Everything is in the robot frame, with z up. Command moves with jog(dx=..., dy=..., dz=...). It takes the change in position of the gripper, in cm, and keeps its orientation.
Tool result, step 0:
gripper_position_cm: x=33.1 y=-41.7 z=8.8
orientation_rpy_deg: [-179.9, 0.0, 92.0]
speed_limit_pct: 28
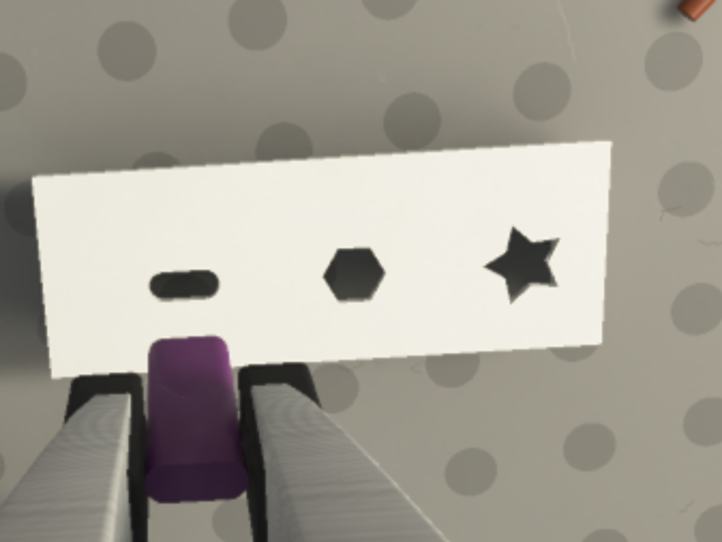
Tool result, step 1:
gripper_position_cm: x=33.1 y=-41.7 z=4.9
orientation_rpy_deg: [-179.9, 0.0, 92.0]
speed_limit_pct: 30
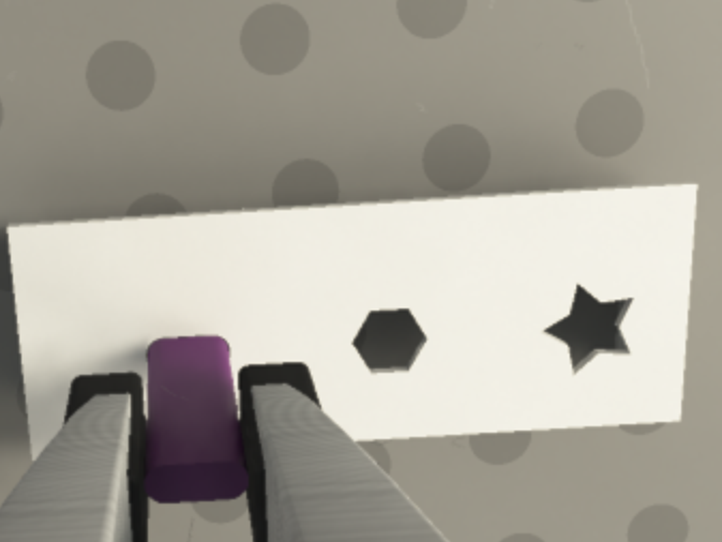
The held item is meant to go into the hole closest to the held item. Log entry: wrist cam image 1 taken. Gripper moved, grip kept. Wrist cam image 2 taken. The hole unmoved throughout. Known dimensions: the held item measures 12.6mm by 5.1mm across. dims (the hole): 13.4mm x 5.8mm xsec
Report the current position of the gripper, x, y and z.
x=33.1 y=-41.7 z=4.9

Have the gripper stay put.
jog(dx=0.0, dy=0.0, dz=0.0)

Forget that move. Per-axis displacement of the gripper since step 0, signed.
x=0.0 y=0.0 z=-3.9
